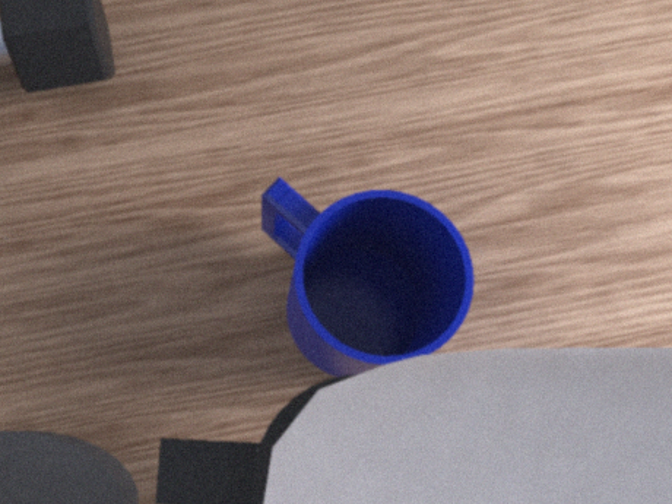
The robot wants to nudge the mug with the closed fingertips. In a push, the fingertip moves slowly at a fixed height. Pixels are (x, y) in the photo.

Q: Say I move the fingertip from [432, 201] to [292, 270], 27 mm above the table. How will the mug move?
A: It slides, and turns counterclockwise by about 55° (seen from above).
